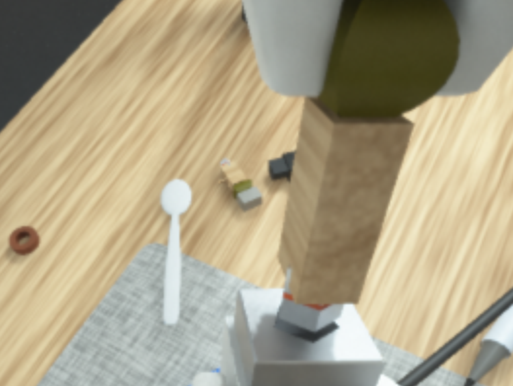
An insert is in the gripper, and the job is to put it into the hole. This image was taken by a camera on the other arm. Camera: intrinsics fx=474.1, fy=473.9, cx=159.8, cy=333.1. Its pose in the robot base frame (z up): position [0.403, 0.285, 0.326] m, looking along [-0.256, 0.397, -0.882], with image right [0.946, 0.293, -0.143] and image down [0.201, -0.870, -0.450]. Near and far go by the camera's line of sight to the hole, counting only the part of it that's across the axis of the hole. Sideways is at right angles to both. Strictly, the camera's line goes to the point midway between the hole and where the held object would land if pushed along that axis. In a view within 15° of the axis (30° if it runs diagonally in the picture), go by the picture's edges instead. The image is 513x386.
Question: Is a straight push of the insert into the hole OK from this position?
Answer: Yes. It's lined up and straight, so slide it straight in.
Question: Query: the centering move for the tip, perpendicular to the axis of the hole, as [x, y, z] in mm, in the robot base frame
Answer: [0.0, 0.0, 0.0]
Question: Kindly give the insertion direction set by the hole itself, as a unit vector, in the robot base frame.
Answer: [0.00, -0.43, -0.90]
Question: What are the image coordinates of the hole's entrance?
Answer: x=304, y=321
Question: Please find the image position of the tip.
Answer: x=306, y=313
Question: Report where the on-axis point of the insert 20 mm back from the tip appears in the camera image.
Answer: x=334, y=196
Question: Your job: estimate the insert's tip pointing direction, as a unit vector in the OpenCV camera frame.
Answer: [0.00, 0.78, 0.62]
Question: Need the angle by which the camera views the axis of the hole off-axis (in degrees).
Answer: 55
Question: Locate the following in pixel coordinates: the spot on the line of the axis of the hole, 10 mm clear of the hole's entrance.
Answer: x=316, y=269
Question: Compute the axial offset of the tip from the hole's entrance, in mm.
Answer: 2
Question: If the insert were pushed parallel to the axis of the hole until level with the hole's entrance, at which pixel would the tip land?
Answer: x=304, y=321
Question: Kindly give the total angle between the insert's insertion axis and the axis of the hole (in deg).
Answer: 0
